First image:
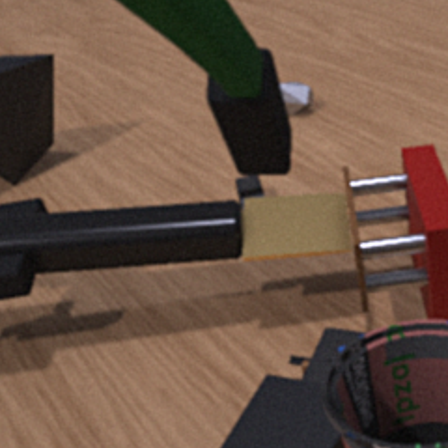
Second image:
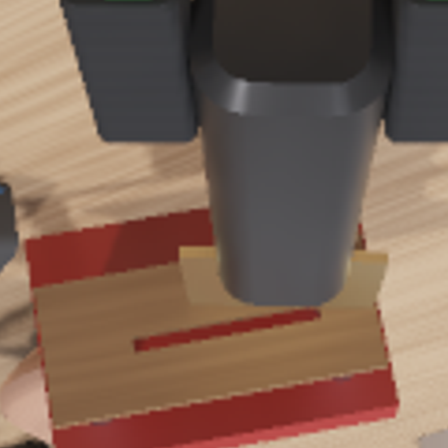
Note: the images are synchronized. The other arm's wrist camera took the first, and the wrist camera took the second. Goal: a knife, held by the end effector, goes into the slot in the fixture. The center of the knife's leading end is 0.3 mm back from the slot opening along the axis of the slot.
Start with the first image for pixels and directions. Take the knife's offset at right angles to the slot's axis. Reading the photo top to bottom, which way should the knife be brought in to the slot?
Toward the bottom
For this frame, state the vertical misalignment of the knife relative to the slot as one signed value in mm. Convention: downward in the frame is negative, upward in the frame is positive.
+2 mm
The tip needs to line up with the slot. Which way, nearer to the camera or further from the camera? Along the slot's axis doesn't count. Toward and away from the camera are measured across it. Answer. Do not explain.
nearer
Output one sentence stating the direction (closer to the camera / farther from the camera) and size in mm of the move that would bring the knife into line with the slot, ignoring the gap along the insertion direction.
Move it 9 mm closer to the camera.
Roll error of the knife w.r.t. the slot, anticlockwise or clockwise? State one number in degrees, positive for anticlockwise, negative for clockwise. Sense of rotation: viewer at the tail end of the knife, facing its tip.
-12
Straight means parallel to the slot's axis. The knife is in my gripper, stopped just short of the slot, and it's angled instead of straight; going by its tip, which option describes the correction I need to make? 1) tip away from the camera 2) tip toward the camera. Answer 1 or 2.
2
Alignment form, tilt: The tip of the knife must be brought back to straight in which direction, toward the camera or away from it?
The tip must be brought back 2° toward the camera.
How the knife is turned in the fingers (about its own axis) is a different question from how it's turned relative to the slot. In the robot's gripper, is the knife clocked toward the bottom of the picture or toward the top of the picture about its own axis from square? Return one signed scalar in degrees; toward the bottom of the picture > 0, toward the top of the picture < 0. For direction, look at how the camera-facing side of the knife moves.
1
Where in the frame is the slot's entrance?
[351, 228]
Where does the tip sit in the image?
[348, 221]
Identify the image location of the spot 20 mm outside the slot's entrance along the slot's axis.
[281, 237]
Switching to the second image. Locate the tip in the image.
[281, 304]
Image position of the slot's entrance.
[226, 327]
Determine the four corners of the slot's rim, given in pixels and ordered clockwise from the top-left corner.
[131, 336], [318, 303], [321, 318], [133, 352]
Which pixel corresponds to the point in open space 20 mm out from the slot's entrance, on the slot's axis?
[221, 289]
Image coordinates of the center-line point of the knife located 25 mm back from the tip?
[283, 265]
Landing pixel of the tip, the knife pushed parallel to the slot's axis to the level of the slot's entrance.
[281, 304]
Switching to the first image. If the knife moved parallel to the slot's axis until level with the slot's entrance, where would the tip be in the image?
[349, 221]
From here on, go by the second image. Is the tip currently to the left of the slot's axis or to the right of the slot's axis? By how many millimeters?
right, 8 mm
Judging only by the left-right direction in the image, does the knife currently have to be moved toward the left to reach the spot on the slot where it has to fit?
Yes
